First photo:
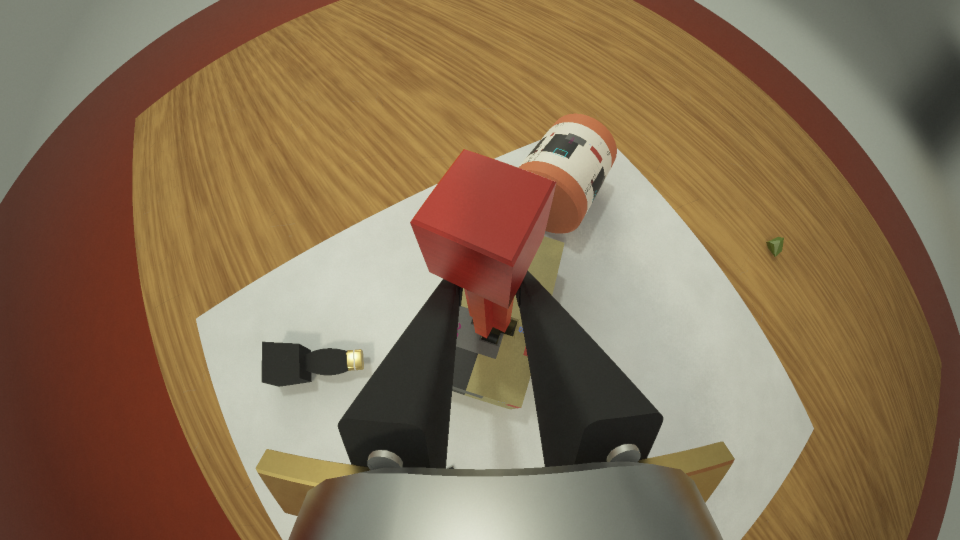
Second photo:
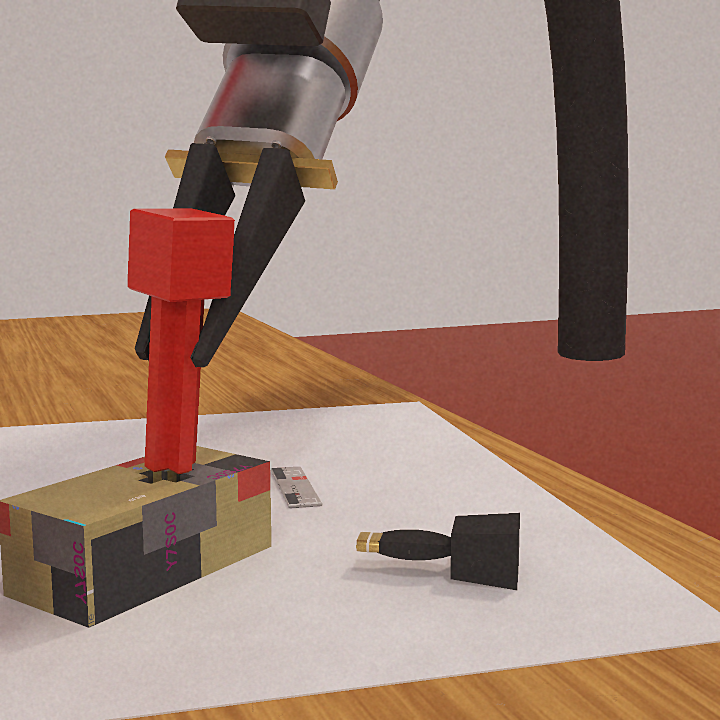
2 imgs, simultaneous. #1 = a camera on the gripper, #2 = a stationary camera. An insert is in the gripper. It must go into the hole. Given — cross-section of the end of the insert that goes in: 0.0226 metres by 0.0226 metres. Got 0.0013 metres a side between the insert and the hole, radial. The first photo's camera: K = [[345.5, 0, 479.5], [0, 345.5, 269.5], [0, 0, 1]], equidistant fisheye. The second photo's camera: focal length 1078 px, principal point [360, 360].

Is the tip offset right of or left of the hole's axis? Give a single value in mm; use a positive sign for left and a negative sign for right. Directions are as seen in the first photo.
3.5
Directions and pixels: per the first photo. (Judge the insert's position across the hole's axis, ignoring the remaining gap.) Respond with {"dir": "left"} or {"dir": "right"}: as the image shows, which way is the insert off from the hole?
{"dir": "left"}
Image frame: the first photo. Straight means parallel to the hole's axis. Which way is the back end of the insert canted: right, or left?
It's canted left.
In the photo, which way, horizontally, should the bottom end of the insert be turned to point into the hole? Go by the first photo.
Left
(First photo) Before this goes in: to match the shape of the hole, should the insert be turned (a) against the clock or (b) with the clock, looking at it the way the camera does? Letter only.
a
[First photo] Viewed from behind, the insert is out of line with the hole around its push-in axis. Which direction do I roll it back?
Counterclockwise
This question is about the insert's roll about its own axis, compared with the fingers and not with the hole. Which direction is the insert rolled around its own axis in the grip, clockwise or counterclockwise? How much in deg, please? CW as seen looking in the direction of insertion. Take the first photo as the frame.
clockwise, 27°
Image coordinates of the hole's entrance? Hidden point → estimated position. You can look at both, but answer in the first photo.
[495, 322]
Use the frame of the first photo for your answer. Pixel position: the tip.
[490, 319]
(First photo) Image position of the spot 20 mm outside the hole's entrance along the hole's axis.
[499, 312]
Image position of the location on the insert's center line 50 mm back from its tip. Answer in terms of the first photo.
[488, 286]
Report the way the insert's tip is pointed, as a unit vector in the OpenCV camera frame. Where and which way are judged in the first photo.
[0.04, 0.43, 0.90]
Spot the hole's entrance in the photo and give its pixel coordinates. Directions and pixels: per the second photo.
[163, 474]
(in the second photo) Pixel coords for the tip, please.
[170, 466]
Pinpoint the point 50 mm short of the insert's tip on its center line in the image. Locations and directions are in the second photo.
[175, 359]
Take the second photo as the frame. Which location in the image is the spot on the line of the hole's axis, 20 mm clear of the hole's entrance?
[162, 431]
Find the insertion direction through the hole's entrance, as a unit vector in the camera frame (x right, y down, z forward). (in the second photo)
[0.00, 0.98, 0.19]
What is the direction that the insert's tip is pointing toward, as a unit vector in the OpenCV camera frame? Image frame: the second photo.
[-0.09, 0.97, 0.23]
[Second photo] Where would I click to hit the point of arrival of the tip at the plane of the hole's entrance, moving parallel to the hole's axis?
[170, 475]
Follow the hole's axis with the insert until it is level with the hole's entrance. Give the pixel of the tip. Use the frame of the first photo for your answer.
[489, 321]
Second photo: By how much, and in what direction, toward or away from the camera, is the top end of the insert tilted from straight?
4° toward the camera
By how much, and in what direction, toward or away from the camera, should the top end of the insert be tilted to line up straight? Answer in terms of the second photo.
4° away from the camera
